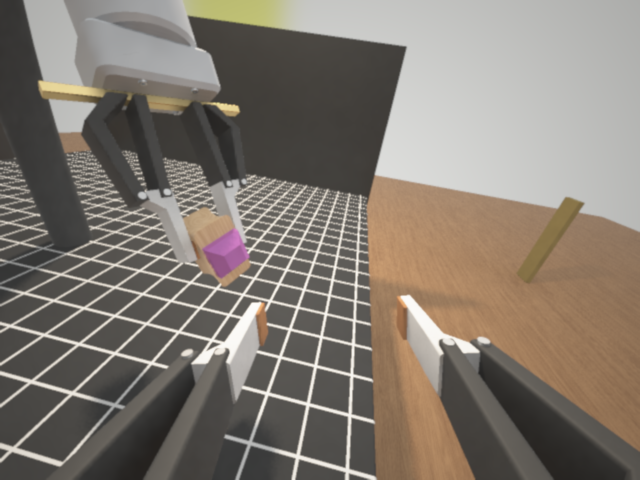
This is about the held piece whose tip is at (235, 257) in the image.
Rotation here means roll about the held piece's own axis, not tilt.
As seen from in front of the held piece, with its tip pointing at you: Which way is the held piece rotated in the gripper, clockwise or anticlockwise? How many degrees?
17 degrees anticlockwise
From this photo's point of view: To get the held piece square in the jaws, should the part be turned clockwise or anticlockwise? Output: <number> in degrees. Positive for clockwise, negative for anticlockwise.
+17
